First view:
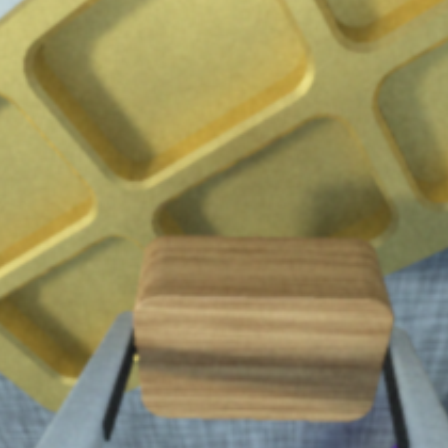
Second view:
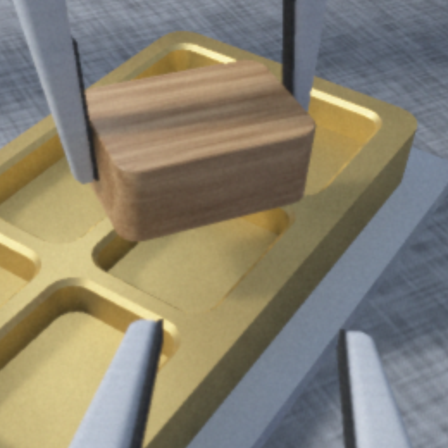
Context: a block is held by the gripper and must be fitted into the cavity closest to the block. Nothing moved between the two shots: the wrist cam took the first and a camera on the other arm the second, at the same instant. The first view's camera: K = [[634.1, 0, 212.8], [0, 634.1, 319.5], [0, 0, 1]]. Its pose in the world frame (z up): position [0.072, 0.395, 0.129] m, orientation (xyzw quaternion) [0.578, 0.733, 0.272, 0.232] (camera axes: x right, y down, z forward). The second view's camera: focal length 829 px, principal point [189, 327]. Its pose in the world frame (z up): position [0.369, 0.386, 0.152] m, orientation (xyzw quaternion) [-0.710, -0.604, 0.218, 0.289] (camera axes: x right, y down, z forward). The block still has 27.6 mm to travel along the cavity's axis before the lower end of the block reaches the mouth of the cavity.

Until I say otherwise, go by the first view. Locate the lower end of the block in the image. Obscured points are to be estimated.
[257, 300]

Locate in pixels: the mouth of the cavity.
[274, 223]

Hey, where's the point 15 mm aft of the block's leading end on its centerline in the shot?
[258, 339]

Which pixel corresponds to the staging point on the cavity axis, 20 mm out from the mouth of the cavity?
[277, 265]

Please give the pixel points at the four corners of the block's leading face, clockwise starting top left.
[144, 235], [379, 238], [354, 356], [154, 352]

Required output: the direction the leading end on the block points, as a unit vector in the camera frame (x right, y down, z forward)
[0.03, -0.67, 0.74]

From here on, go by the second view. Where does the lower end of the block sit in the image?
[192, 180]

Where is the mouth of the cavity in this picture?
[196, 233]

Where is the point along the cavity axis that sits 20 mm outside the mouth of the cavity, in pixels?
[199, 184]

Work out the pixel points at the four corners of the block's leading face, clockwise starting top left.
[78, 161], [249, 124], [310, 199], [124, 246]

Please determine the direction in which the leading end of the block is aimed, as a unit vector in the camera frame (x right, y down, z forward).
[-0.04, 0.67, 0.74]

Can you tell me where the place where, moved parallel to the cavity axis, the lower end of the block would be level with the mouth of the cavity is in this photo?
[188, 249]

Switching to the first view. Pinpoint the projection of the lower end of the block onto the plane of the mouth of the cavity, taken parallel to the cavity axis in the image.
[255, 240]

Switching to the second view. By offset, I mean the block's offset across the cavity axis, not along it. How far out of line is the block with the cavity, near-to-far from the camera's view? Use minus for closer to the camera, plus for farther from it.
-8 mm

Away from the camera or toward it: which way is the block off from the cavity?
toward

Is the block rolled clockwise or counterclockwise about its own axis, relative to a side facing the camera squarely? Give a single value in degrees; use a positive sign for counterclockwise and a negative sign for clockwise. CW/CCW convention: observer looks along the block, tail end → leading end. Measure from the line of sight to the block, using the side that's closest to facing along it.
25.1

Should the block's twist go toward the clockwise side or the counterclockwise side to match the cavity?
counterclockwise

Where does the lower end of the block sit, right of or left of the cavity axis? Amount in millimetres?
2 mm left

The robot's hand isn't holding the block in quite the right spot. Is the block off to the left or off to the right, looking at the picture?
It's off to the left.

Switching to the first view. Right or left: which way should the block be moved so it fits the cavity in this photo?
right

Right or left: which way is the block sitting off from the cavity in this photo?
left
